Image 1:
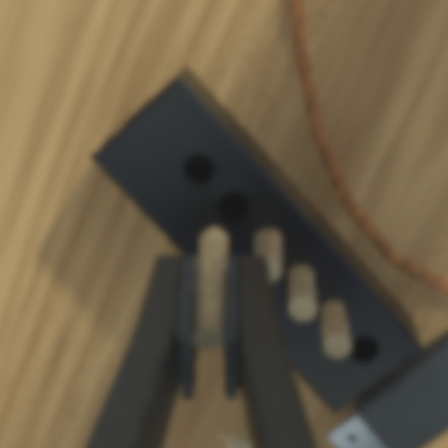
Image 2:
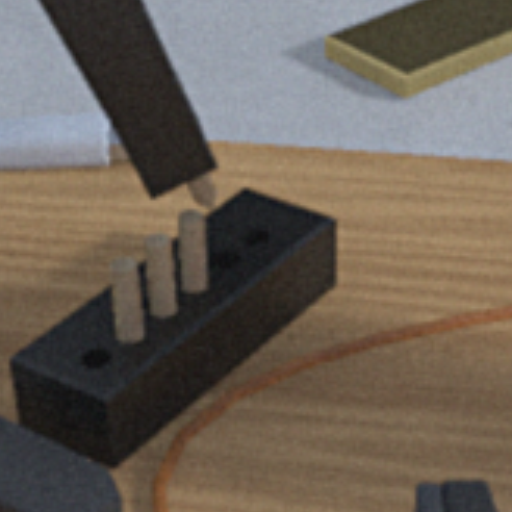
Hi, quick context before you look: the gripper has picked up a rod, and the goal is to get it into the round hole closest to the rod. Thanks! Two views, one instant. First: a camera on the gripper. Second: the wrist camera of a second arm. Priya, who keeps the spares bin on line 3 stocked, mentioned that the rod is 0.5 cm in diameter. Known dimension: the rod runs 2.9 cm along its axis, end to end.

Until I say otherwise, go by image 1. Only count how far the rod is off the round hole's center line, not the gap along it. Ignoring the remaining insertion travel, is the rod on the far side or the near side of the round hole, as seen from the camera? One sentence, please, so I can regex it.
It is on the far side.

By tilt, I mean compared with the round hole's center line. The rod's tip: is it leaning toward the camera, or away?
toward

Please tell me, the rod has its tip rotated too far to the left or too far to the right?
Too far to the left.

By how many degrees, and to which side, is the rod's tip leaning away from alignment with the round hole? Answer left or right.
5 degrees, left

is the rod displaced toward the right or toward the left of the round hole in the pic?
toward the left
